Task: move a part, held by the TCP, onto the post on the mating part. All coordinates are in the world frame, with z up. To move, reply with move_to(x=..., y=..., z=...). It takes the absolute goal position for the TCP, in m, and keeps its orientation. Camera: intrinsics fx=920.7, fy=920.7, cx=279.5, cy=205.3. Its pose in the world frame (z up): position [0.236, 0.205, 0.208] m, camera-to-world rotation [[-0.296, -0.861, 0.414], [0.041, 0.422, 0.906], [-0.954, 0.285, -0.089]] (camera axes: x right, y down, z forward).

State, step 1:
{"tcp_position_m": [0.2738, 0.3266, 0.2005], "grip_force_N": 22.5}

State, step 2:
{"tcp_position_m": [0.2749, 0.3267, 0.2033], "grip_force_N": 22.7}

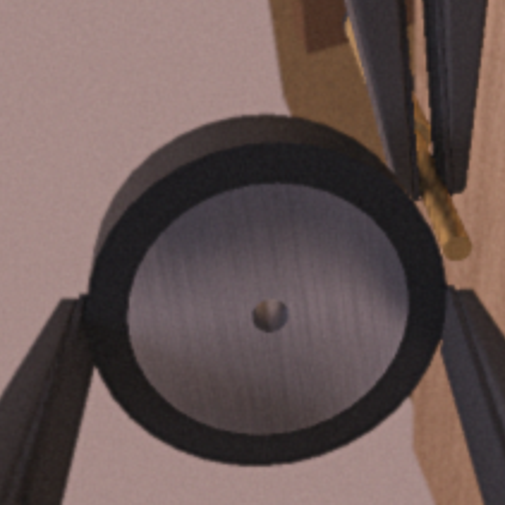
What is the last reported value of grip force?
22.7 N
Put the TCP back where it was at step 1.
move_to(x=0.2738, y=0.3266, z=0.2005)
